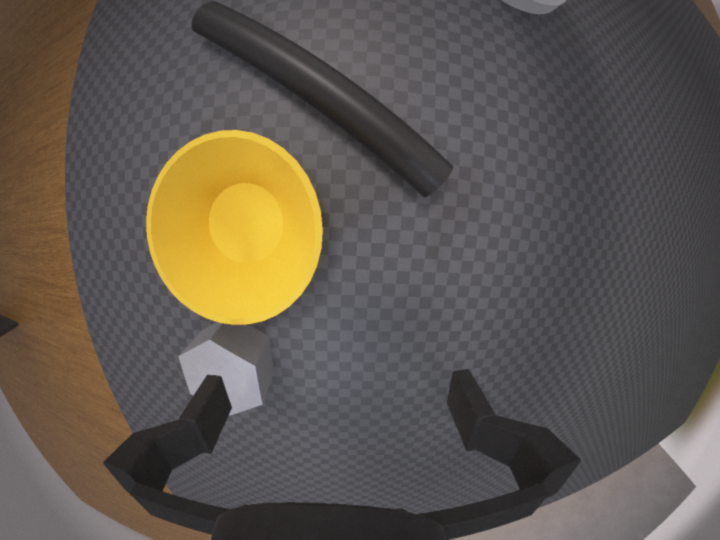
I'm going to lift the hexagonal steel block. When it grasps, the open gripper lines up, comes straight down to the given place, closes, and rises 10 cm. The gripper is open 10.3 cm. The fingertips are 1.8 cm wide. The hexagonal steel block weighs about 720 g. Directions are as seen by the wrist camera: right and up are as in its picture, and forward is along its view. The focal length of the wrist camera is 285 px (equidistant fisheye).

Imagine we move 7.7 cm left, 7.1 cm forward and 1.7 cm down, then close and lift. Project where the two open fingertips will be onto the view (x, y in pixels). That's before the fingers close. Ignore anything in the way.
(183, 365) and (308, 371)

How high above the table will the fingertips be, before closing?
0.7 cm

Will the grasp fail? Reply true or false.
false
